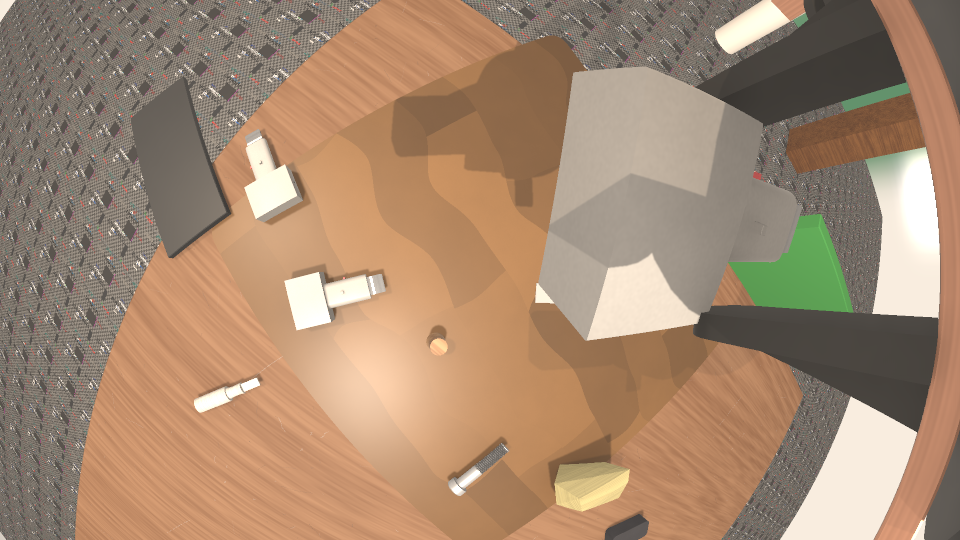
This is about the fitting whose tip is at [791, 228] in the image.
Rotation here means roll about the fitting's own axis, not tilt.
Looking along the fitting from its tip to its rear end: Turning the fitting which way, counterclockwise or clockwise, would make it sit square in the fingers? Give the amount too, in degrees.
Clockwise, 26 degrees
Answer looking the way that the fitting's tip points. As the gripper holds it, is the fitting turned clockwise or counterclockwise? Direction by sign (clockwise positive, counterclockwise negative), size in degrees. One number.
26
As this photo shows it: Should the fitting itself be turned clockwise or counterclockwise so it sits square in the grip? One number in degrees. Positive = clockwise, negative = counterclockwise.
-26
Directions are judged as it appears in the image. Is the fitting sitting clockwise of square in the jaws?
Yes
